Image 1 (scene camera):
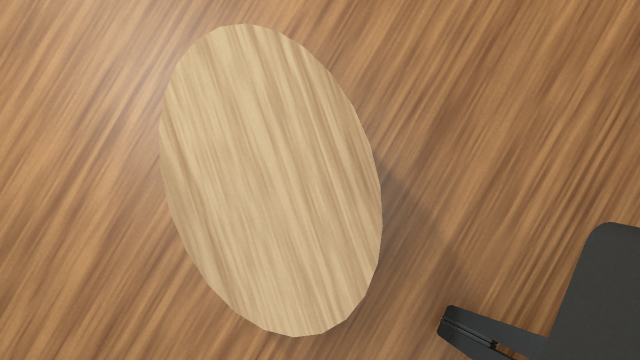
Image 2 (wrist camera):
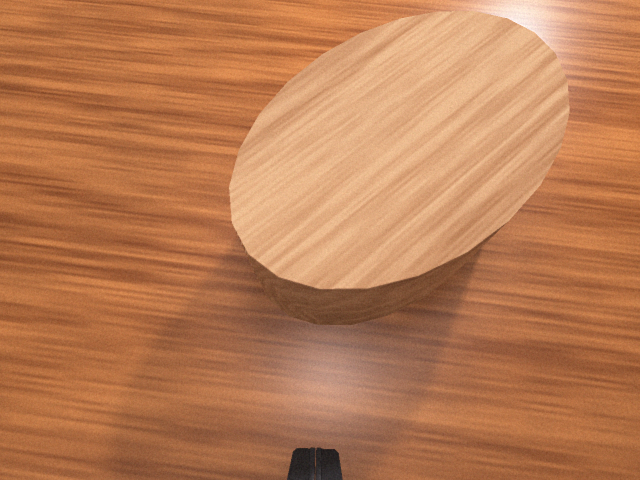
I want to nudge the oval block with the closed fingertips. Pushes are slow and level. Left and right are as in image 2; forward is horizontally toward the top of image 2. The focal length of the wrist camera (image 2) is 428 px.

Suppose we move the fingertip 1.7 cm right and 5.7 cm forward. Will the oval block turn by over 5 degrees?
No.

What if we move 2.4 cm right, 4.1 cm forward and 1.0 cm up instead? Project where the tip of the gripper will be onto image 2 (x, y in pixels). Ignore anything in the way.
[401, 294]

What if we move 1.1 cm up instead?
[315, 459]
